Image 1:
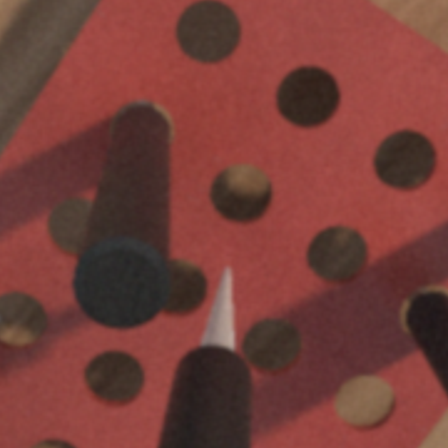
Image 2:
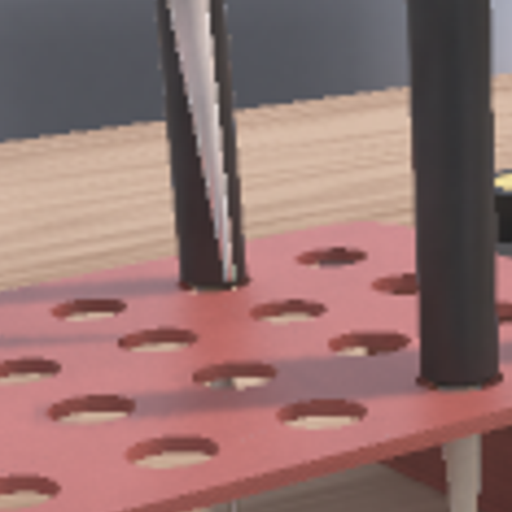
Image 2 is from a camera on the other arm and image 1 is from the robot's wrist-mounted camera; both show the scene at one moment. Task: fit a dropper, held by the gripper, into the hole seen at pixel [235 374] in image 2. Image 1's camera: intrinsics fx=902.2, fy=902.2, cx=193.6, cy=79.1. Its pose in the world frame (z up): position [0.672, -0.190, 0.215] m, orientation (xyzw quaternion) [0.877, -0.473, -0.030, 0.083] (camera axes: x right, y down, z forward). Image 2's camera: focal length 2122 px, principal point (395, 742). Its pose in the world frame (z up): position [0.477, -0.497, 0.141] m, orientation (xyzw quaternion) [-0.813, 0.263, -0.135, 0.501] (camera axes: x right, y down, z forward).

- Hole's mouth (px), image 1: (272, 346)
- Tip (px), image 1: (227, 270)
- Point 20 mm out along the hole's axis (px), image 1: (285, 401)
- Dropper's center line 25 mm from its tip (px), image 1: (220, 325)
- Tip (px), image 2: (230, 279)
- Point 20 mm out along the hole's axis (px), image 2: (223, 230)
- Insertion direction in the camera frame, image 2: [0.04, 0.89, 0.46]
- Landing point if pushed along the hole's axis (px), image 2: (234, 331)
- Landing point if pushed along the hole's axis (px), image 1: (224, 254)

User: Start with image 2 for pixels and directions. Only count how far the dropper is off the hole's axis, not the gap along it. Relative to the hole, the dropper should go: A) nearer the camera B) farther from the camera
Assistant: A

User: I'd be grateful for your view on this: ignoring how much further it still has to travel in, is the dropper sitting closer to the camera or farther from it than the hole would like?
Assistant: farther

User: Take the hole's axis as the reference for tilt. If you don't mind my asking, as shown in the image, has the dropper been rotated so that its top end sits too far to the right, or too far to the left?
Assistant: Its top end sits 4° too far to the left.

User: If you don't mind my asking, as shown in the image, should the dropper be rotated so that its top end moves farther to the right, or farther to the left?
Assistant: Its top end should move 4° farther to the right.

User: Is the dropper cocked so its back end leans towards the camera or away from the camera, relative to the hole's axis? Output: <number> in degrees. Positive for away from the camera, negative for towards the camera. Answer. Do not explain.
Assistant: 5

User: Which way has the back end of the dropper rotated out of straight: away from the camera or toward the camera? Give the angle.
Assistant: Away from the camera, 5°

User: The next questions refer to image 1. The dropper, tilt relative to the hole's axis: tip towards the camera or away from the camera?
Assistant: Away
